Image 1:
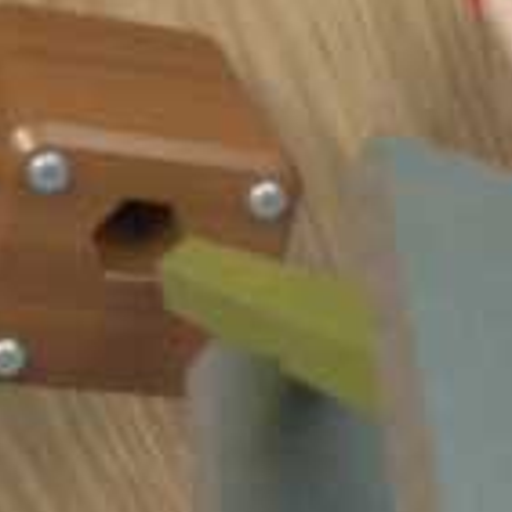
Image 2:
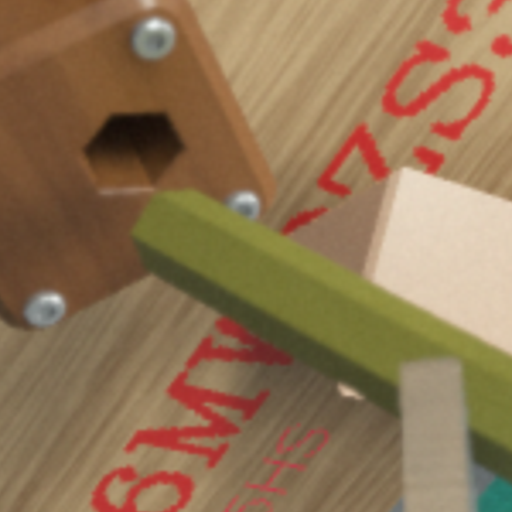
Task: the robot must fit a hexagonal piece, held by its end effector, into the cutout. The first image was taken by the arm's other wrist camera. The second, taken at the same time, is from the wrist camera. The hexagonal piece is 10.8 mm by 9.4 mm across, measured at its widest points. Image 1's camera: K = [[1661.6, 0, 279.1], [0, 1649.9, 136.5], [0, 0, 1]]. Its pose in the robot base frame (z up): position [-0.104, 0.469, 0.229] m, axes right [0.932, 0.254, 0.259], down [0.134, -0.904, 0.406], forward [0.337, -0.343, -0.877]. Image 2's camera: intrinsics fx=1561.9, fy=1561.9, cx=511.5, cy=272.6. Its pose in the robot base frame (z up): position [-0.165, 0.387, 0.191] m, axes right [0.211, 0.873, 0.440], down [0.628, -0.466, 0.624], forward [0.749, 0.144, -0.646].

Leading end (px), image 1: [197, 277]

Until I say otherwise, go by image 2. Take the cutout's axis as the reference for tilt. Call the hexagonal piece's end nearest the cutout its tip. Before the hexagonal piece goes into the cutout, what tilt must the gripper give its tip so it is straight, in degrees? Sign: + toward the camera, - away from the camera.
+5.4°

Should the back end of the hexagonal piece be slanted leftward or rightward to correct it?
It should be slanted leftward.

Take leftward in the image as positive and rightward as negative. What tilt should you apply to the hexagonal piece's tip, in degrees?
-22.8°
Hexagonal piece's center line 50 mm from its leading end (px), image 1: [317, 326]
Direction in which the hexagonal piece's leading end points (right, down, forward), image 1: [-0.27, -0.01, 0.96]
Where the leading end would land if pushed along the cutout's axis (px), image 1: [184, 248]
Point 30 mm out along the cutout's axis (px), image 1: [190, 364]
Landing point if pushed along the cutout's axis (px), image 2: [149, 189]

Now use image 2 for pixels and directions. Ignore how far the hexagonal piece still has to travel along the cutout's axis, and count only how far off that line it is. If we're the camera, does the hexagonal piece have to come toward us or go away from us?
toward us

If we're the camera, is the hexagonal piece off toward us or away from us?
away from us
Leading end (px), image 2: [169, 229]
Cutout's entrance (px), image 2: [133, 153]

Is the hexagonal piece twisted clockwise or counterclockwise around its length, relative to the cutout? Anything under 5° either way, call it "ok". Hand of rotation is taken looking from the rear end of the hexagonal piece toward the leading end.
Clockwise
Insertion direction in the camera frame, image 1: [-0.26, -0.41, 0.88]
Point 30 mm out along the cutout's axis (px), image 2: [215, 320]
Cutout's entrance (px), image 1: [139, 240]
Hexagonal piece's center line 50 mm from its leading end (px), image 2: [481, 401]
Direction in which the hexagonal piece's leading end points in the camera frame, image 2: [-0.73, -0.35, 0.59]
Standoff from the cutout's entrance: 8 mm

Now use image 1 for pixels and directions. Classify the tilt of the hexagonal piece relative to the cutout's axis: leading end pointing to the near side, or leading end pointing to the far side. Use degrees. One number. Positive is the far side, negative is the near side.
+21.6

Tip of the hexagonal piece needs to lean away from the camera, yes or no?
No

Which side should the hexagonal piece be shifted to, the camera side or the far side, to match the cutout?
The camera side, 4 mm.

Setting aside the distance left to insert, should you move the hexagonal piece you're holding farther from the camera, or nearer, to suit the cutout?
Nearer
